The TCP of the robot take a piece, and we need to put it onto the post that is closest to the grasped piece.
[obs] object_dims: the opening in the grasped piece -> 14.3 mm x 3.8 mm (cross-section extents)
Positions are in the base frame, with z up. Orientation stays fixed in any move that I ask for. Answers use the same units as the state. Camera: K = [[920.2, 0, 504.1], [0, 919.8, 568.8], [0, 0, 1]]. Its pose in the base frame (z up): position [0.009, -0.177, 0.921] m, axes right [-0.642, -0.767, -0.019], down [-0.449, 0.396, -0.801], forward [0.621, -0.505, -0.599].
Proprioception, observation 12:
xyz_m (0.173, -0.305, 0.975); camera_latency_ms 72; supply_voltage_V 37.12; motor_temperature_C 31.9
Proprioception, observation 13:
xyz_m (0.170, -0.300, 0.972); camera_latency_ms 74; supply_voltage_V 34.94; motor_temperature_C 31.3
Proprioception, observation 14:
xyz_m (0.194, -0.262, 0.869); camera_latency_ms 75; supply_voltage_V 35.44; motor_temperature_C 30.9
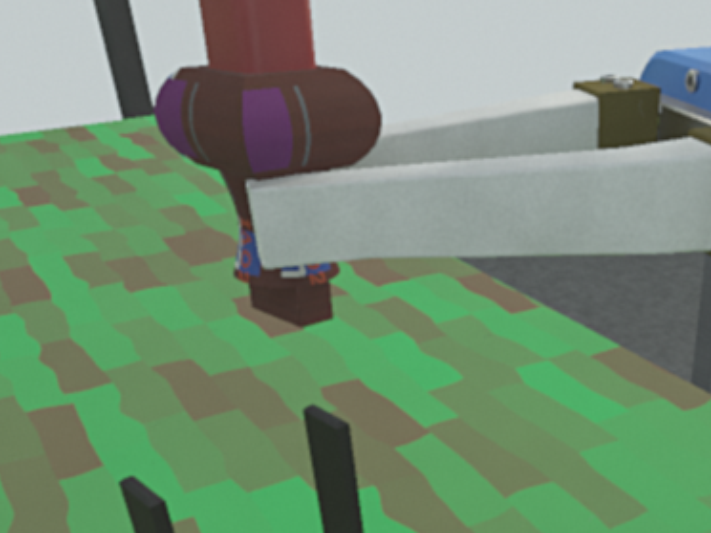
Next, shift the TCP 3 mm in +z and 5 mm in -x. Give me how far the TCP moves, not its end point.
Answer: (-0.005, 0.000, 0.003)
